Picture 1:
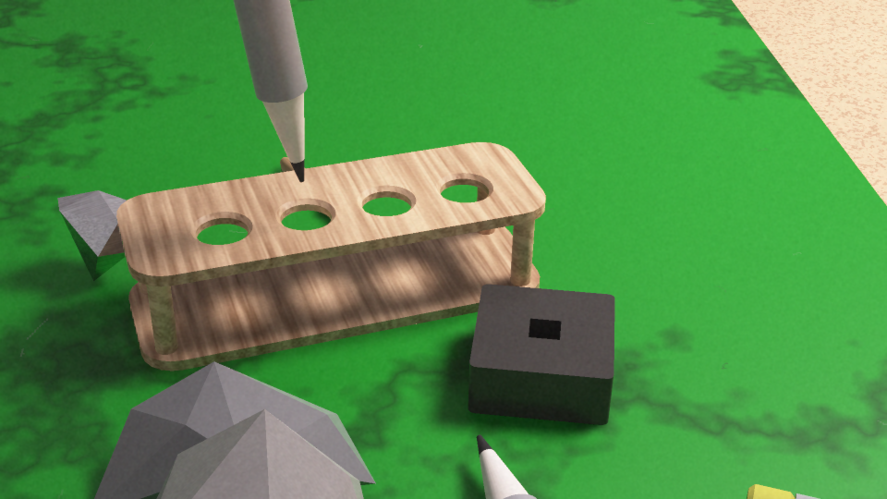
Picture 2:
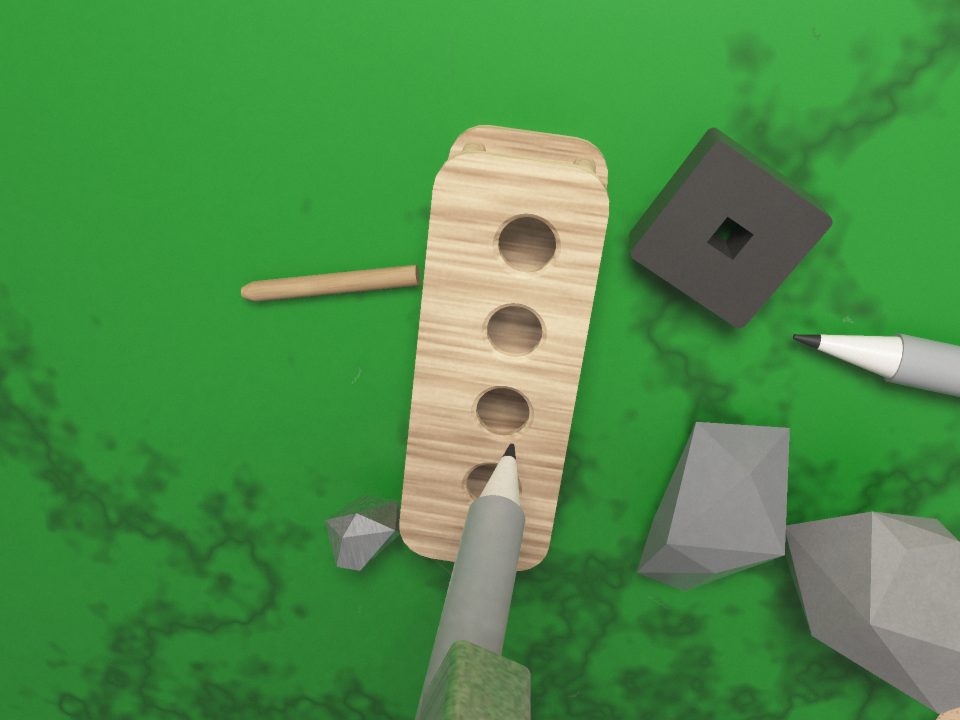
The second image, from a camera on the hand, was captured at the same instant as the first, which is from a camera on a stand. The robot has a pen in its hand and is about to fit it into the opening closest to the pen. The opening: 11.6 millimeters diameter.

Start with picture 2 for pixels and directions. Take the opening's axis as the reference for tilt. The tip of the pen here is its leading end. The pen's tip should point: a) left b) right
a

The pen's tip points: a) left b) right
b

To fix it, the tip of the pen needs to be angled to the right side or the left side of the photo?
It needs to be angled to the left side.

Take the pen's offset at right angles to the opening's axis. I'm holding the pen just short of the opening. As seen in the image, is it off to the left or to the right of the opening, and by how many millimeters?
To the right, 3.0 mm

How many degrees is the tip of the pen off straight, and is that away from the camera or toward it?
8°, toward the camera

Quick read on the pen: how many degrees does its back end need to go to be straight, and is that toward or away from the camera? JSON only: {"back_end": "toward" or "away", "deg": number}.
{"back_end": "toward", "deg": 8}

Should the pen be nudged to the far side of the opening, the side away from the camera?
No
